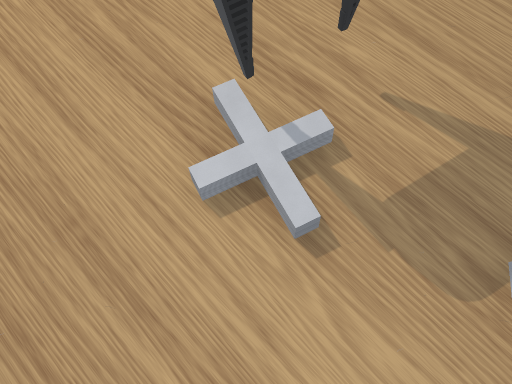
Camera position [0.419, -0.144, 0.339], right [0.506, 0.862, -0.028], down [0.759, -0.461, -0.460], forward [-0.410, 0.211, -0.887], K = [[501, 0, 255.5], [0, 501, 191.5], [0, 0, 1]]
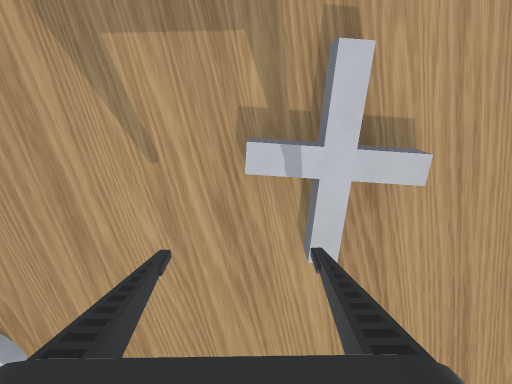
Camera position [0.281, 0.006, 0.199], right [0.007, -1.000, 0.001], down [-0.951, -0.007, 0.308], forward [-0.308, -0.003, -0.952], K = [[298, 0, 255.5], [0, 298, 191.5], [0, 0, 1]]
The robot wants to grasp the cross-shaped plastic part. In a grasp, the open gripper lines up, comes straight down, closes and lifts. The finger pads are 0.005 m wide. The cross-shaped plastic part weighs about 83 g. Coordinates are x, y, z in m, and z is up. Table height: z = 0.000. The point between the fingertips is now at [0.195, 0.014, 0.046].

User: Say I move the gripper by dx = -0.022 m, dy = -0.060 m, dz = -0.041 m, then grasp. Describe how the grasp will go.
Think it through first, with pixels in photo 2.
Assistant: Open fingertips: [271, 252] and [381, 250]
Their height above the table: 0.005 m
Way in: clear.
The fingers overlap it by 0.015 m from their tips.
Width at the pads: 0.019 m
Once gripped, the pads press on it head-on.
Weight: about 83 g
Center of mass: [334, 161], 0.069 m horizontally from the middle of where it's gripped
The pads can hold that.
Answer: It's held firmly, and lifts cleanly.

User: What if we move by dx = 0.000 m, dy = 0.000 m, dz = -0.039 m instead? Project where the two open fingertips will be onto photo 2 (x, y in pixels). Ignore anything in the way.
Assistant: [186, 225] and [300, 223]

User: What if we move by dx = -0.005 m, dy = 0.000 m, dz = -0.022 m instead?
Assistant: [180, 243] and [304, 241]

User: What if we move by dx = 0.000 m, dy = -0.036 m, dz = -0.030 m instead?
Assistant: [236, 231] and [355, 229]

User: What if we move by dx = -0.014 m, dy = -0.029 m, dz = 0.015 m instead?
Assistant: [218, 290] and [366, 287]

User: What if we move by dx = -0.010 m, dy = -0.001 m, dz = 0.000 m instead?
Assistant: [174, 268] and [311, 266]

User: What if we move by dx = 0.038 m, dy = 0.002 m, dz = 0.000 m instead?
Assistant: [160, 189] and [310, 187]
